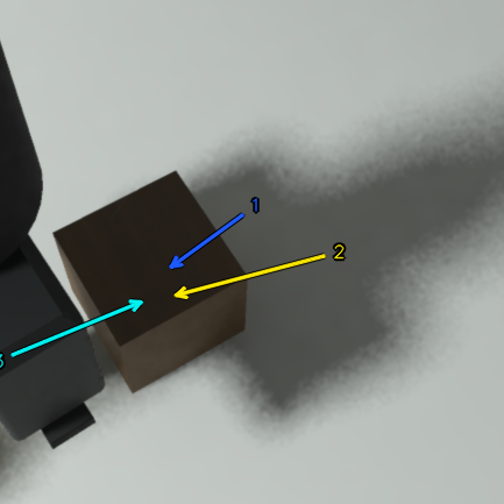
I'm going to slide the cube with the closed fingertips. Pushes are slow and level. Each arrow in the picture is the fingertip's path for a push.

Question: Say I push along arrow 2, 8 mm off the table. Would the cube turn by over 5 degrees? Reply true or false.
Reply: false
